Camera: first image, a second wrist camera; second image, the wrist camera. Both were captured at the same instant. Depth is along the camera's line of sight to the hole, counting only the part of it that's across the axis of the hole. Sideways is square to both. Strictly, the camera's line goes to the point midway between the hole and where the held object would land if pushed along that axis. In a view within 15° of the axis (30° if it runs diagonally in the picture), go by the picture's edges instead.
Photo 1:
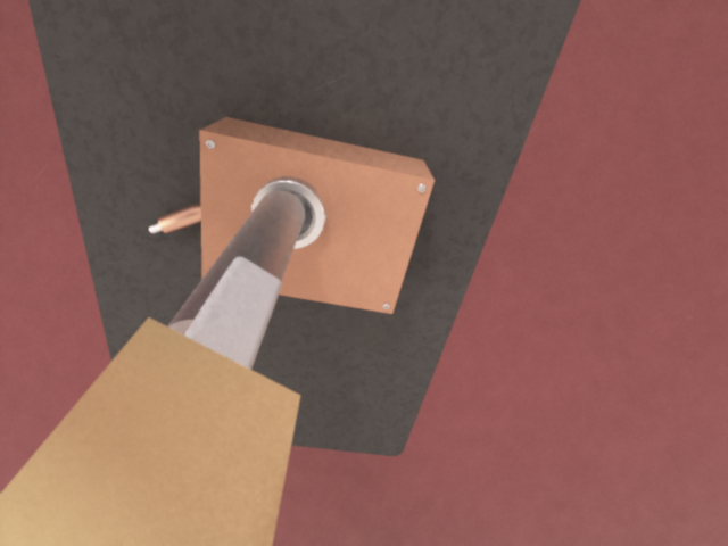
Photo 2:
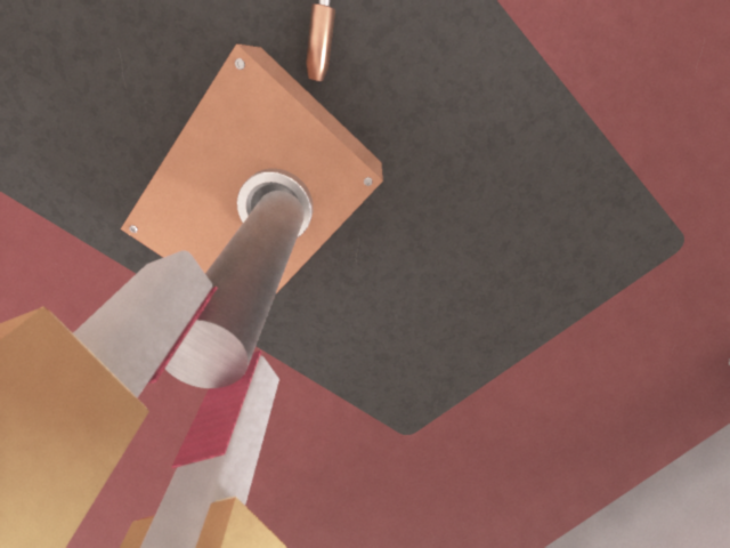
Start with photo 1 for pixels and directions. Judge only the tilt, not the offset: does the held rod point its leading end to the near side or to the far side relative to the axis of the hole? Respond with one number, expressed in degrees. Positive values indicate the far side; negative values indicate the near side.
1
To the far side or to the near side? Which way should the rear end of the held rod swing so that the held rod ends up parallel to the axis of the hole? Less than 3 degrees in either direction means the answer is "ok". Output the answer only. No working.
ok
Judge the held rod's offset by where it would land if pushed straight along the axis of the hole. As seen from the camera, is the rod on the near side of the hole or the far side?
near
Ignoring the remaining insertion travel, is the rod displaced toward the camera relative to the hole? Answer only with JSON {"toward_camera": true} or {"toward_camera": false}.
{"toward_camera": true}
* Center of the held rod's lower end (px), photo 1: x=281, y=213
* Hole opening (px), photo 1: x=288, y=216
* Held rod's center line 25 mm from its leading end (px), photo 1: x=271, y=232
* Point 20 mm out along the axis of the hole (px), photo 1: x=281, y=232
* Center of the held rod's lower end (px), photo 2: x=280, y=213
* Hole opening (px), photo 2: x=274, y=209
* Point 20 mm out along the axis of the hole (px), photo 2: x=264, y=224
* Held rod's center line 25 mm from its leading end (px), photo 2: x=270, y=233
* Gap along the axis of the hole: 4.8 mm
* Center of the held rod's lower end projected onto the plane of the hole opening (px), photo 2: x=282, y=210
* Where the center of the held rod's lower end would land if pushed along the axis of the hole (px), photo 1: x=283, y=209
